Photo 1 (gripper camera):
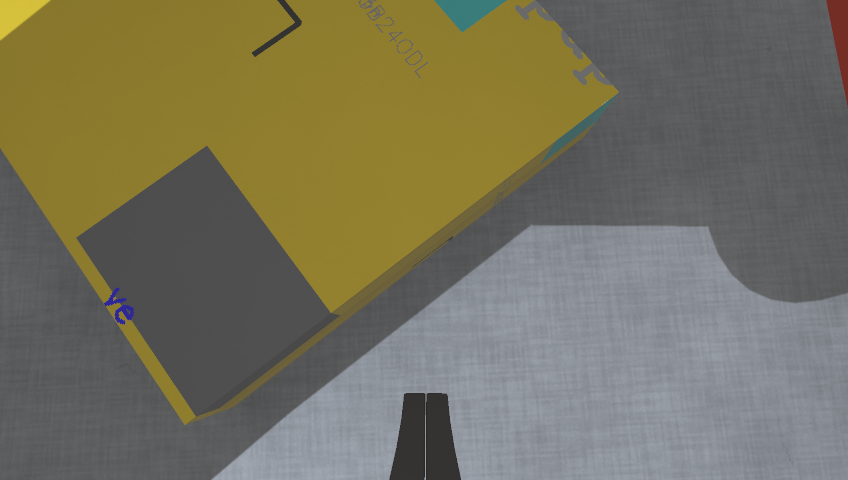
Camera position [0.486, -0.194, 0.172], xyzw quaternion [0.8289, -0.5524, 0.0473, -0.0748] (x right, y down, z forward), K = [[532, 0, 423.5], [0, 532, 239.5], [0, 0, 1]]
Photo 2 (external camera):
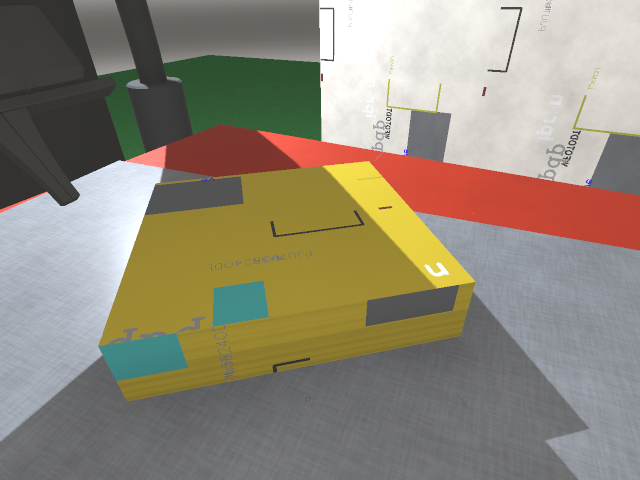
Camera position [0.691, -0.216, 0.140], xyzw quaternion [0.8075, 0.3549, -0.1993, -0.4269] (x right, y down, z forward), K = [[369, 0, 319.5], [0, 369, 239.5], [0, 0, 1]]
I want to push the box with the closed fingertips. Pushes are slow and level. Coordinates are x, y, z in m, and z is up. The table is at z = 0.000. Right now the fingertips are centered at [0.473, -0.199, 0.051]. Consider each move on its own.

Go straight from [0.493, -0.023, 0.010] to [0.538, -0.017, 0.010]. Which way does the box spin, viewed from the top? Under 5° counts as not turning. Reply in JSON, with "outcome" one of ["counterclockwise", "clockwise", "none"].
{"outcome": "clockwise"}

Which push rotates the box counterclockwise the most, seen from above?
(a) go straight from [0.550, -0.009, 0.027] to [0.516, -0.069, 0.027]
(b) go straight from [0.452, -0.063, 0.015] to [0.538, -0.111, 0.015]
(a)

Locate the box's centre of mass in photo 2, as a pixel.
[282, 246]

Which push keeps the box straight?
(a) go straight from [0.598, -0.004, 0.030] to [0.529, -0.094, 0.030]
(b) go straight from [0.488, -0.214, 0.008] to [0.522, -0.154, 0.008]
(b)

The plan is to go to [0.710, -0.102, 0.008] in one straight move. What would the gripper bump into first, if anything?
The box

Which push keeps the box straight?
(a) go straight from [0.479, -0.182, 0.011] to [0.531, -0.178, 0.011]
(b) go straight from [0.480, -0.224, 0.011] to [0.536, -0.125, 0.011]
(b)

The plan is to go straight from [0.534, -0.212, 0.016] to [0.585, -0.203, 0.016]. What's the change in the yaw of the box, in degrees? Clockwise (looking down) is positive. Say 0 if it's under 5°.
-13

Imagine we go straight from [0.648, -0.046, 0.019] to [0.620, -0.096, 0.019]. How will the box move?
It slides, and turns clockwise by about 10° (seen from above).
